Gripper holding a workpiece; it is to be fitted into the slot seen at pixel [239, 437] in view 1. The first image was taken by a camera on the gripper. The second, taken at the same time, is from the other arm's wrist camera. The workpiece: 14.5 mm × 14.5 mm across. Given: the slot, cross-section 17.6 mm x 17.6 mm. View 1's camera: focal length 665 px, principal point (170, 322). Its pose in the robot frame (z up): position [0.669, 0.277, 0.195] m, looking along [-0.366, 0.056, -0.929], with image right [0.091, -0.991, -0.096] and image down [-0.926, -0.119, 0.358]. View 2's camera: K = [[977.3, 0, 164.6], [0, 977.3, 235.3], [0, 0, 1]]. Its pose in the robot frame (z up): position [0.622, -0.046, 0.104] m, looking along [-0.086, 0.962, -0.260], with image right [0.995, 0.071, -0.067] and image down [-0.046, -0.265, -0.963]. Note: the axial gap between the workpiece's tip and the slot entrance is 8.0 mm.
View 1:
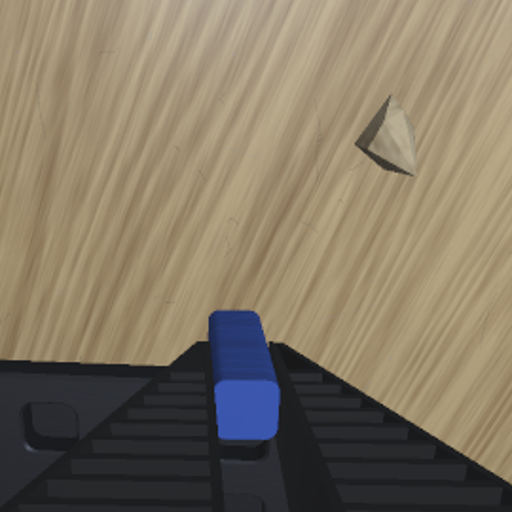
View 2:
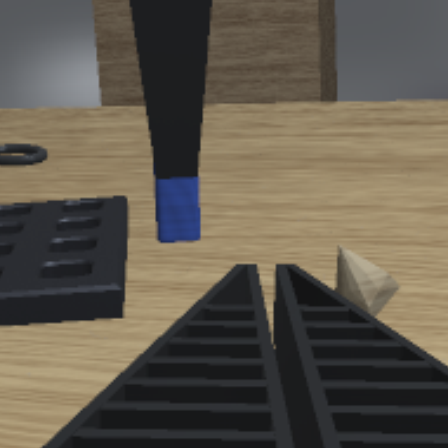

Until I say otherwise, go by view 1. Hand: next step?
Tilt the workpiece's back end 4° left, pivoting on its tip. Shift the workpiece 2.0 mm right and 38.6 mm farther from the camera. Then slide it straight in.
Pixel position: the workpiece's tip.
(233, 334)
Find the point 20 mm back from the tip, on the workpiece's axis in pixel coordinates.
(237, 362)
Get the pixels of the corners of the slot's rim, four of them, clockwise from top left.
(212, 412), (268, 414), (266, 463), (211, 460)
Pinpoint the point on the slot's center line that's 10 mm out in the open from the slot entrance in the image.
(239, 455)
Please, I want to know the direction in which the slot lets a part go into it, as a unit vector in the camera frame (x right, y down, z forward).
[0.10, -0.36, 0.93]
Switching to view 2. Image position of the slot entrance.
(65, 268)
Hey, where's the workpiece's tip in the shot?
(178, 235)
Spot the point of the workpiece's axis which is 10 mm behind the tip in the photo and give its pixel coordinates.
(177, 206)
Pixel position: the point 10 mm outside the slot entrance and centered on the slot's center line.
(62, 240)
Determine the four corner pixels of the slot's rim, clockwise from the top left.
(41, 263), (93, 259), (90, 274), (36, 278)
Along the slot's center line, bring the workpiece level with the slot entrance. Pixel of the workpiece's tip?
(180, 258)
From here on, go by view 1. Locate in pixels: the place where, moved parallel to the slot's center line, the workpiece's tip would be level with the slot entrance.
(233, 323)
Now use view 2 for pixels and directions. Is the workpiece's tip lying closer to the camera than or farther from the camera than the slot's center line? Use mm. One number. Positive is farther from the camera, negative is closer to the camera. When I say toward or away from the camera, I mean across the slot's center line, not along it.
1.4
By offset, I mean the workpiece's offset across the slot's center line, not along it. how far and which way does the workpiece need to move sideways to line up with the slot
38.6 mm left
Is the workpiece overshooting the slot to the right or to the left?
right
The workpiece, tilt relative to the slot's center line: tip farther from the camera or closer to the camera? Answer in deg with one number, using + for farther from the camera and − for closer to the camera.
4
